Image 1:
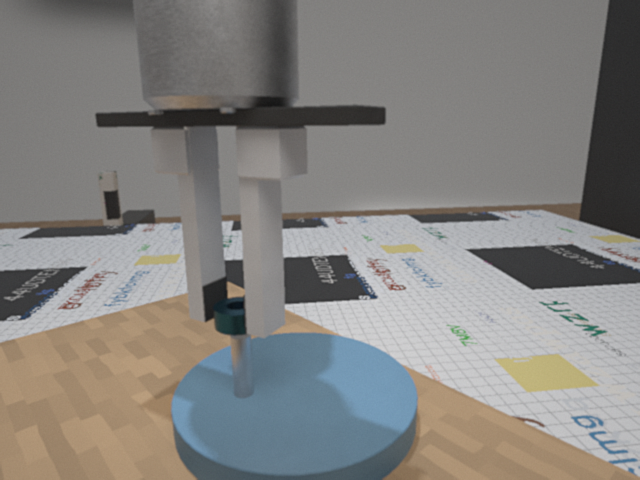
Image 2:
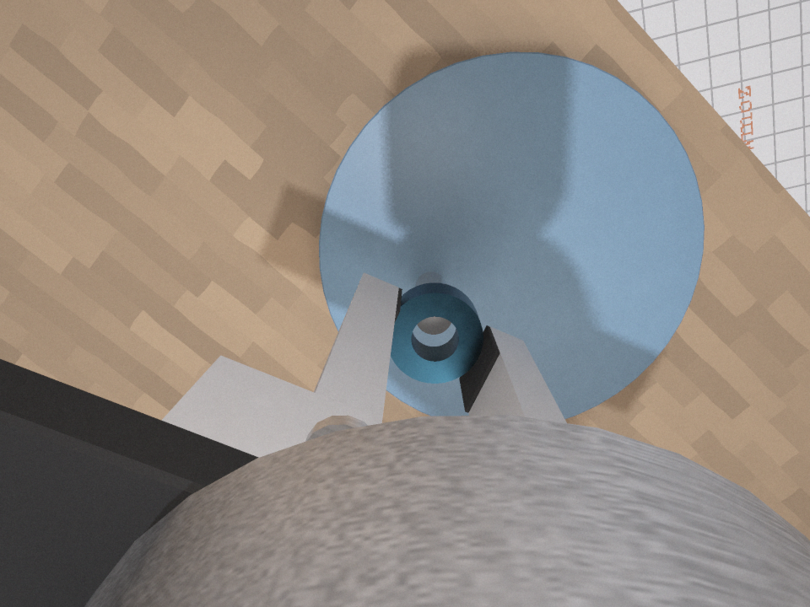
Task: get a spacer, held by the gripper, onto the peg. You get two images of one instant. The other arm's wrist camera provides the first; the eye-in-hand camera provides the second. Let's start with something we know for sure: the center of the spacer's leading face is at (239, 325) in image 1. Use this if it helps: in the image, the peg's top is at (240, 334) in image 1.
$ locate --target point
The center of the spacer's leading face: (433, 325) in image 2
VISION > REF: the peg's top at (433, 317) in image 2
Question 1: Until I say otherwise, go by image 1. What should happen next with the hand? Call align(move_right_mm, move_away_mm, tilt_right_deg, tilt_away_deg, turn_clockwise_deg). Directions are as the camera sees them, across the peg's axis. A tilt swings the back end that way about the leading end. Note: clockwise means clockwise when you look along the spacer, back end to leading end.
align(0.3, 0.5, 0, 0, 0)
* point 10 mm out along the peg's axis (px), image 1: (239, 313)
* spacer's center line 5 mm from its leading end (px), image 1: (238, 314)
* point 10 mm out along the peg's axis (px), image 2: (435, 331)
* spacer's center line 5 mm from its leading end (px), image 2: (434, 333)
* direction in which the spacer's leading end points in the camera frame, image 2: [0.02, -0.28, 0.96]
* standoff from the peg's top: 5 mm
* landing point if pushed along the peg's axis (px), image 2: (433, 319)
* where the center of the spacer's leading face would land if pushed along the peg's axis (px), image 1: (239, 335)
